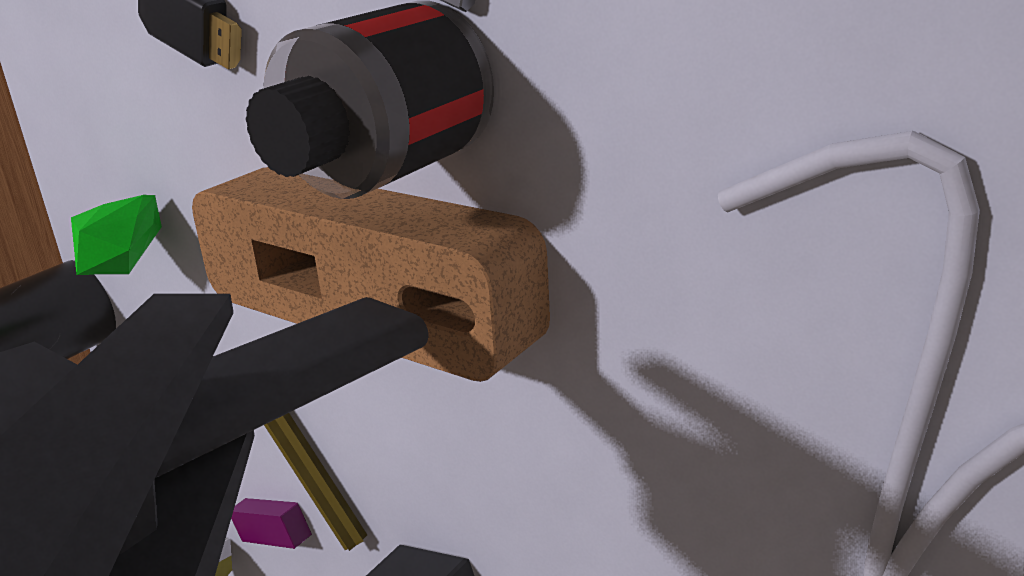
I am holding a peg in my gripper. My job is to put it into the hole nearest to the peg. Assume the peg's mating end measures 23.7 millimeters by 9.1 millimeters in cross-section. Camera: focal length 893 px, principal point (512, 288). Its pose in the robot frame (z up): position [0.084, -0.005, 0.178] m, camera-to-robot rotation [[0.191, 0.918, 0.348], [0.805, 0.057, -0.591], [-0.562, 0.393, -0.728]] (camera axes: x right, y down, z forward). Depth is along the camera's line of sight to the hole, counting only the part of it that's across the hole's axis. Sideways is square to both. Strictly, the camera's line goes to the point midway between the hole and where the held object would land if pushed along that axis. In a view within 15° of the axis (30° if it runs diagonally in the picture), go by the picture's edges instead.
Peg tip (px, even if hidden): (395, 321)
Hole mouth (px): (435, 310)
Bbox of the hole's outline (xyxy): [400, 287, 473, 333]
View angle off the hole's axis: 48.2 degrees
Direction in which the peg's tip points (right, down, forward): [0.56, -0.26, 0.79]
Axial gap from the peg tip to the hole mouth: 7.7 mm
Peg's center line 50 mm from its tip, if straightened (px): (240, 419)
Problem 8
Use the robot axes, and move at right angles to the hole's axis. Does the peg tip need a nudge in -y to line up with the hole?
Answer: No
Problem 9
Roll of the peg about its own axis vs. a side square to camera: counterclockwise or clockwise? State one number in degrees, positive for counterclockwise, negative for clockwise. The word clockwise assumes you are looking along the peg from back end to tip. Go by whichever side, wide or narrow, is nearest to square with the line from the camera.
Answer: -34.5
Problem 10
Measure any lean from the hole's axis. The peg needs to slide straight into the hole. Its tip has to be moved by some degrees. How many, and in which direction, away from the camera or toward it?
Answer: 5.3 degrees, toward the camera.
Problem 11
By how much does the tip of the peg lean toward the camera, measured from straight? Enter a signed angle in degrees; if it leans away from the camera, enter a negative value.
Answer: -5.3°
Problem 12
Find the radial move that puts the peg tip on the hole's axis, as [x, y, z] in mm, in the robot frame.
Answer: [0.0, 7.3, 0.0]
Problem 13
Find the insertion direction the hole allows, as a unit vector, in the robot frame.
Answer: [0.00, 0.00, -1.00]
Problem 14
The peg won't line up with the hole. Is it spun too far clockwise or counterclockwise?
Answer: It's spun 4.0° too far clockwise.
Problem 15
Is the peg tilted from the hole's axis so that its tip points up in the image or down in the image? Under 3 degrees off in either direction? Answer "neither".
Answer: Down
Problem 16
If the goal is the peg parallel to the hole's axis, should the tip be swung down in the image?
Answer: No
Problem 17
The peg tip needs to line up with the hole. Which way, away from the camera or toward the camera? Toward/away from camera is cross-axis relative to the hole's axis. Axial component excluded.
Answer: Toward
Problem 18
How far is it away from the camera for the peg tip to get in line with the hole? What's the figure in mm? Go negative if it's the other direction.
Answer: -6.5
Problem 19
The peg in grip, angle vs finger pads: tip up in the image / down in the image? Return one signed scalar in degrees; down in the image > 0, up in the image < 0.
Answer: 8.3
